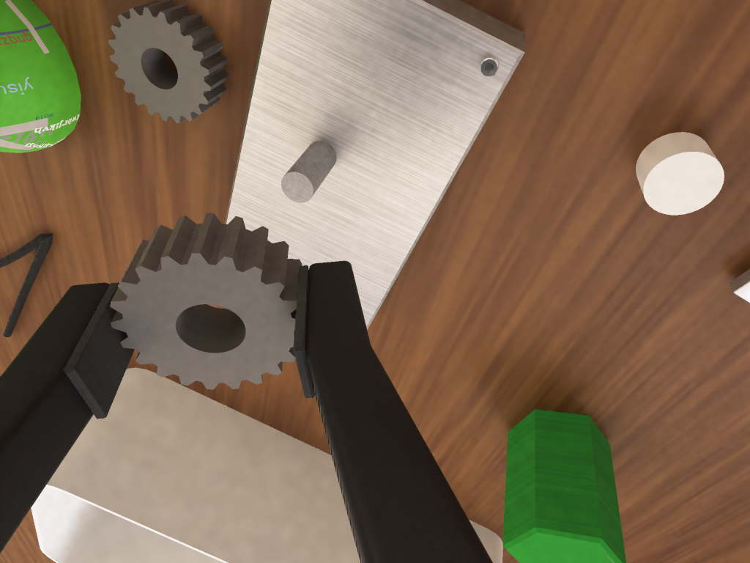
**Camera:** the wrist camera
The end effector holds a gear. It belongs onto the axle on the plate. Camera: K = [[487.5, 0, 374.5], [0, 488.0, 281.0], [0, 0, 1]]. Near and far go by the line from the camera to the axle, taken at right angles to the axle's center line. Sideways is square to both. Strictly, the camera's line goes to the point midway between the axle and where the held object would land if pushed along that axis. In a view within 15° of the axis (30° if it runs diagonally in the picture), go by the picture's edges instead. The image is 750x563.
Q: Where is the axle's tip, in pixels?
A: (297, 187)
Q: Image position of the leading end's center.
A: (222, 286)
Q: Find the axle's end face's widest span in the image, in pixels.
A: 35 px
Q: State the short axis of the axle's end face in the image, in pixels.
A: 27 px
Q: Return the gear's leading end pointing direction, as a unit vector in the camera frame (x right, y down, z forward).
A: [-0.08, -0.63, 0.78]
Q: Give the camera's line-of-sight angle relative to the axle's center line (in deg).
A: 36 degrees
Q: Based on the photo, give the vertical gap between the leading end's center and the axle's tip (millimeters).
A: 38.9 mm
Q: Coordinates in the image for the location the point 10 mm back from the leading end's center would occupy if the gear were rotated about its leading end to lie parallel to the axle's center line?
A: (193, 323)
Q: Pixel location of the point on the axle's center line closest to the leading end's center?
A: (220, 287)
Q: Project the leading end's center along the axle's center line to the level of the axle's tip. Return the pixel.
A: (299, 186)
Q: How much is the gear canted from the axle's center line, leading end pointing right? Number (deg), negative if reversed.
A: -14
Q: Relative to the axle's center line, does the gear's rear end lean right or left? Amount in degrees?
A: Right, 14 degrees
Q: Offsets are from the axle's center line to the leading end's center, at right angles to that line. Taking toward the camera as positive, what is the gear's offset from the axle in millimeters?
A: 0.7 mm
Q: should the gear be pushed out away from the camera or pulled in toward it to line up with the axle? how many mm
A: pushed out away from the camera, 0.7 mm
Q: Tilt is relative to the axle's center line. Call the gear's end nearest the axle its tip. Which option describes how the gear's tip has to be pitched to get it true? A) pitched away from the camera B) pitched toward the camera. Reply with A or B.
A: B
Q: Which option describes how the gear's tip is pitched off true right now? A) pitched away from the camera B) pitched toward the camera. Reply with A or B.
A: A
